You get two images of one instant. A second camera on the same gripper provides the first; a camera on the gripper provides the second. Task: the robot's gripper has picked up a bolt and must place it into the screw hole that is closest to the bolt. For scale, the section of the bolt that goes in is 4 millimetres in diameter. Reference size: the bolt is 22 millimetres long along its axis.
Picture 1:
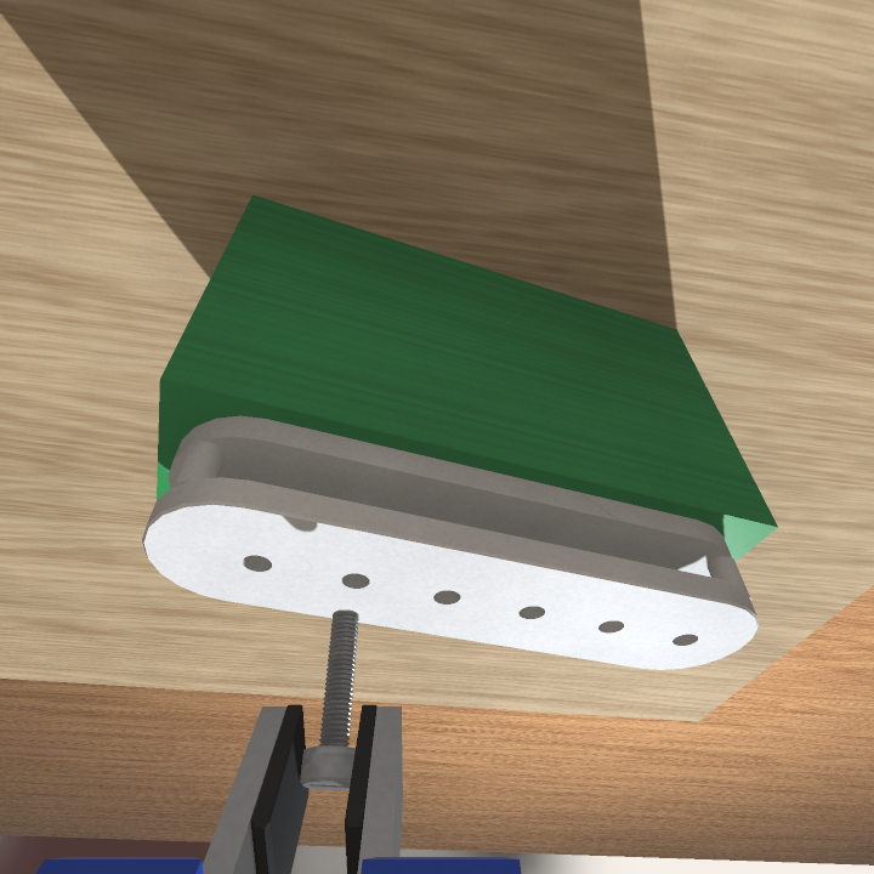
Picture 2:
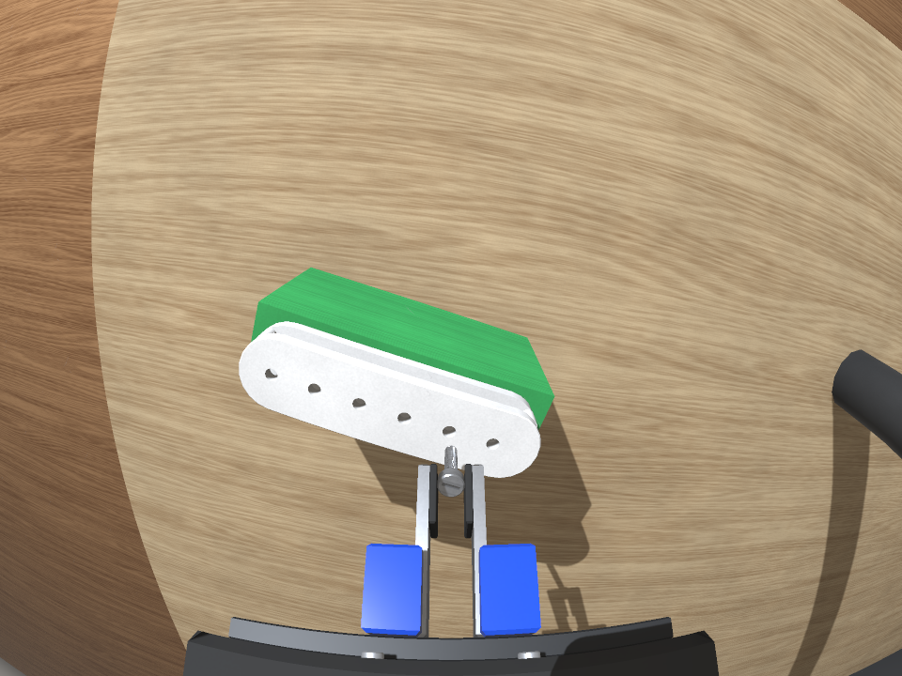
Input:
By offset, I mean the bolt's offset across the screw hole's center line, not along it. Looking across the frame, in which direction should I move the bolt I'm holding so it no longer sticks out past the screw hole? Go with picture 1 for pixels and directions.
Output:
To the right.
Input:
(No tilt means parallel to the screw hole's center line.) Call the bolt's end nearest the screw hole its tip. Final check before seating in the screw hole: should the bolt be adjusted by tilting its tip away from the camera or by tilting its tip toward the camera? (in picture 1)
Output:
It should be adjusted by tilting its tip 6° away from the camera.
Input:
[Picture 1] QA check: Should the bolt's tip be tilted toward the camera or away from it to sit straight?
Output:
The tip should be tilted 6° away from the camera.
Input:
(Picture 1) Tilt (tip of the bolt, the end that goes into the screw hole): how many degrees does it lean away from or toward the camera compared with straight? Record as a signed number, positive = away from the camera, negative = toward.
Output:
-6°
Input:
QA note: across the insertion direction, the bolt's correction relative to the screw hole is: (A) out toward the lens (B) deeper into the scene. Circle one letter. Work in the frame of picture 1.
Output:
B
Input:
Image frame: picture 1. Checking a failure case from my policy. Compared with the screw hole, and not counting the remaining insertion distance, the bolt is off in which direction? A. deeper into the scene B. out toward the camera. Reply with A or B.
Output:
B
